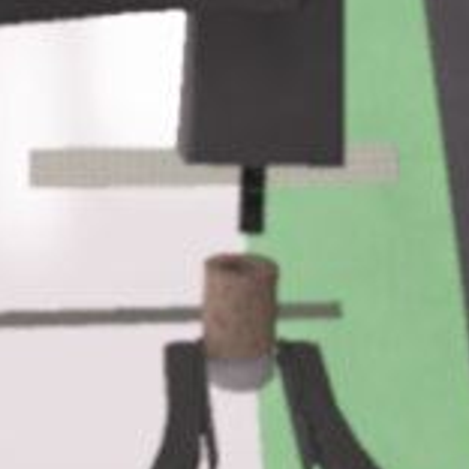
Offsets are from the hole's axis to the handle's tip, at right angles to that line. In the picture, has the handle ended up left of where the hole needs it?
No
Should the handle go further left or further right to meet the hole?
left
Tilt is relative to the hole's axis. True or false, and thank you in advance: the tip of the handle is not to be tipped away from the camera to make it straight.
False
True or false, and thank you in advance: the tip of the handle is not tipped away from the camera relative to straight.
True
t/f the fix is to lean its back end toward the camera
true
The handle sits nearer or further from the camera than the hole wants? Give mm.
Further, 7.0 mm.
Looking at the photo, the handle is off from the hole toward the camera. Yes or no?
No
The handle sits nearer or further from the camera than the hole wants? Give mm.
Further, 7.0 mm.
